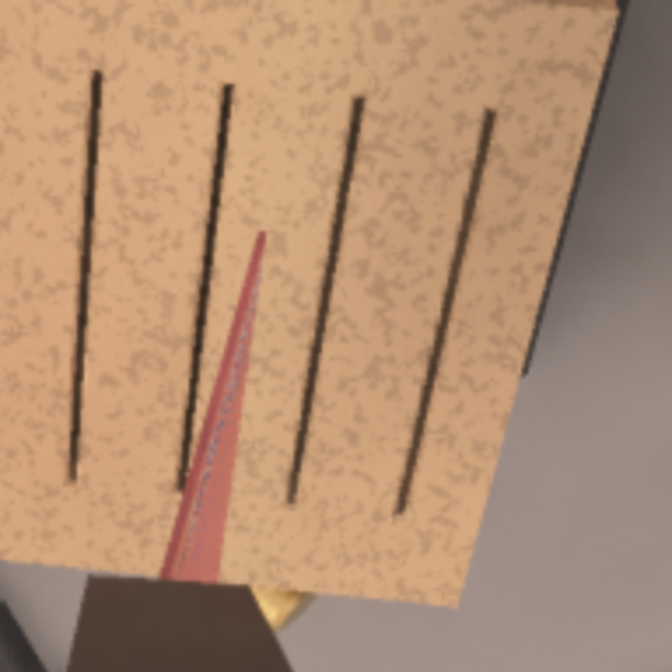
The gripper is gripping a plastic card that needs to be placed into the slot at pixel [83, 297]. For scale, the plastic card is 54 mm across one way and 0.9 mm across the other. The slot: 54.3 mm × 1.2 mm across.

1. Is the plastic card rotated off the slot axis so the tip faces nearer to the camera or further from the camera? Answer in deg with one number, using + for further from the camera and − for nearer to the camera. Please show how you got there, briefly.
If it were straight, the plastic card would be seen about 31° from end-on
It's seen about 36° from end-on
Its tail end leans 36 - 31 = 5° further from the camera, so its tip points nearer to the camera
=> -5

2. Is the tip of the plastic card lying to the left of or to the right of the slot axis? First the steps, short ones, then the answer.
Tip at (233, 444), slot at (83, 297)
Gap along the axis ≈ 23.4 mm
Pushed straight in, it lands at (238, 345)
Its miss has a component of 159.6 px to the right
Scale that way ≈ 7.98 px/mm
Offset = 159.6 / 7.98 = 20.0 mm
=> right

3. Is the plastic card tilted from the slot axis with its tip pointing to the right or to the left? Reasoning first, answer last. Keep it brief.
Tip at (233, 444)
20 mm back along its center line: (204, 553)
If it were straight, that would be at (228, 544)
The difference has a component of 21.7 px to the left
At about 9.25 px/mm, that's 21.7 / 9.25 = 2.3 mm
Its tail end leans asin(2.3 / 20) = 7° that way, so its tip points to the right
=> right

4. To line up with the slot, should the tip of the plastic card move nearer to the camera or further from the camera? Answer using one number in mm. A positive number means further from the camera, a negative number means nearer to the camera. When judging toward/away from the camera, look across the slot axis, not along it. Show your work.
Tip at (233, 444), slot at (83, 297)
Gap along the axis ≈ 23.4 mm
Pushed straight in, it lands at (238, 345)
Its miss has a component of 29.9 px further from the camera
Scale that way ≈ 7.41 px/mm
Offset = 29.9 / 7.41 = 4.0 mm
=> -4.0
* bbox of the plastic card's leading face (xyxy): [207, 241, 265, 610]
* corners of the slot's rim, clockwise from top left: (91, 81), (102, 82), (76, 477), (67, 476)
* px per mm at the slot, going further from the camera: 7.5
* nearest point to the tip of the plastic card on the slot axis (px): (64, 393)
